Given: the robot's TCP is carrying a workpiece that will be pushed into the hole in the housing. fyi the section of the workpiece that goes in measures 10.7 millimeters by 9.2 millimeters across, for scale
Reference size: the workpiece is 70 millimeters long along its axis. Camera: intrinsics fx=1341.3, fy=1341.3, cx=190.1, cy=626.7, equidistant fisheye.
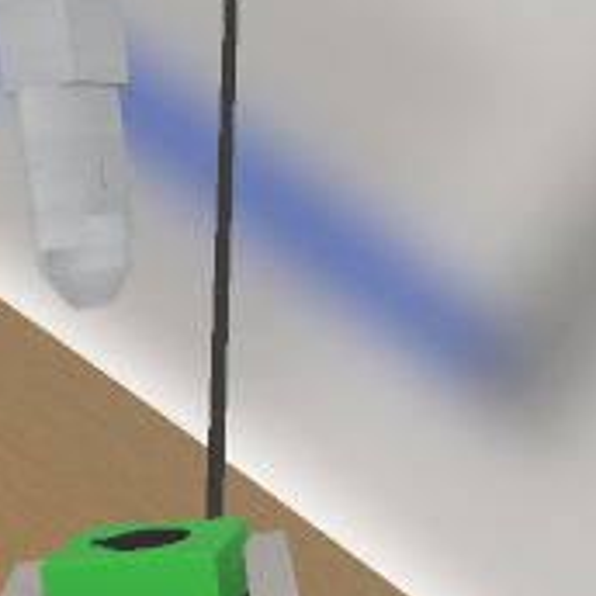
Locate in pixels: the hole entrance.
(146, 538)

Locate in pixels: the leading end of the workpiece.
(95, 307)

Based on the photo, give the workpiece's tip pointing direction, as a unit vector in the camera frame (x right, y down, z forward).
[0.12, 0.95, 0.29]

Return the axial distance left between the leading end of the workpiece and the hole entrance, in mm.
26.1

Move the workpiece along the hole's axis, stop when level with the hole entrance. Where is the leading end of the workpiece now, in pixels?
(126, 539)

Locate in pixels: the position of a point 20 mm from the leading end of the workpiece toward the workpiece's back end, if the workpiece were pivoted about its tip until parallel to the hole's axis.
(72, 125)

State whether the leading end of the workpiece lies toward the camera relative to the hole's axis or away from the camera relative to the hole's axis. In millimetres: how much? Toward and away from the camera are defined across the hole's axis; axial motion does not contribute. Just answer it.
0.8 mm away

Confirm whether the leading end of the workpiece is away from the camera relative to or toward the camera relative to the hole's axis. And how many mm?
0.8 mm away

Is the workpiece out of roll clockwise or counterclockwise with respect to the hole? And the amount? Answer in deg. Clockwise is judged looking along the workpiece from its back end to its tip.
16° clockwise

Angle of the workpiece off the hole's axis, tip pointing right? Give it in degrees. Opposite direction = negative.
0
